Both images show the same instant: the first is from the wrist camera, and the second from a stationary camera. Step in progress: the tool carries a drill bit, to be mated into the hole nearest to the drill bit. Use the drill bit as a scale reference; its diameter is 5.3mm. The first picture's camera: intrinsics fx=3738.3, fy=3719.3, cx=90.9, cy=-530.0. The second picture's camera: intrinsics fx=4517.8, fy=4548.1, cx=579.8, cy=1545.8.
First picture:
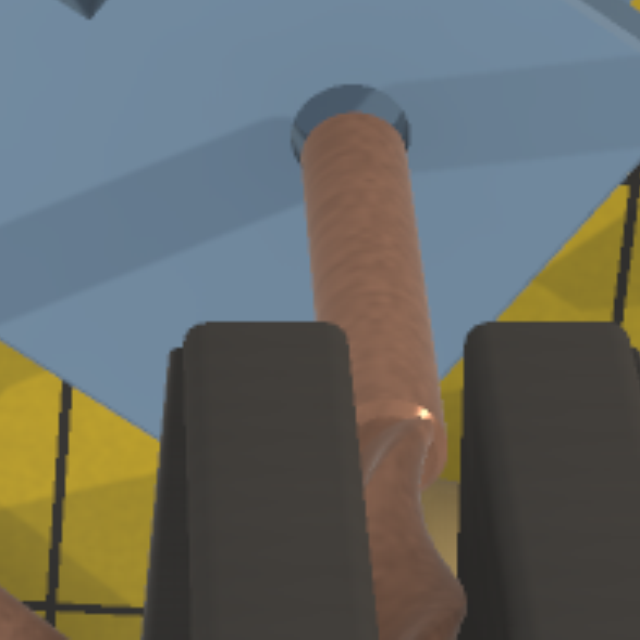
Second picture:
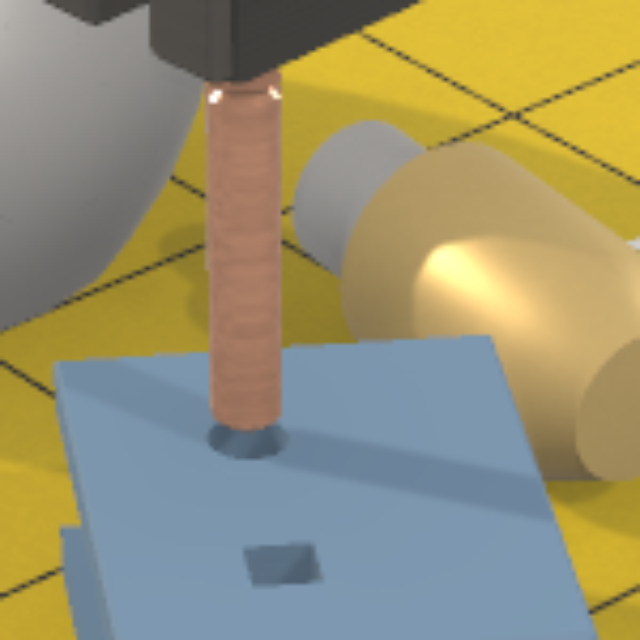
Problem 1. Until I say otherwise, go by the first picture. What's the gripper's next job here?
It's lined up and straight, so push it straight in.
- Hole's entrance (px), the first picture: [350, 136]
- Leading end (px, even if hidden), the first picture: [353, 153]
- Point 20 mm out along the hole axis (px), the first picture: [376, 360]
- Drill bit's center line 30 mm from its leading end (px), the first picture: [395, 515]
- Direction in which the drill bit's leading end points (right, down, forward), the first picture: [0.01, -0.34, 0.94]
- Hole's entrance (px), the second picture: [248, 437]
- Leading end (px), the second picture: [246, 416]
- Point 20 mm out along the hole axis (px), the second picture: [245, 185]
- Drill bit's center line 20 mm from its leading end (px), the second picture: [244, 161]
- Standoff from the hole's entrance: 2 mm
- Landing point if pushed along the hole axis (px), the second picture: [246, 438]
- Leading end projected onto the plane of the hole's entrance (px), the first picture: [351, 134]
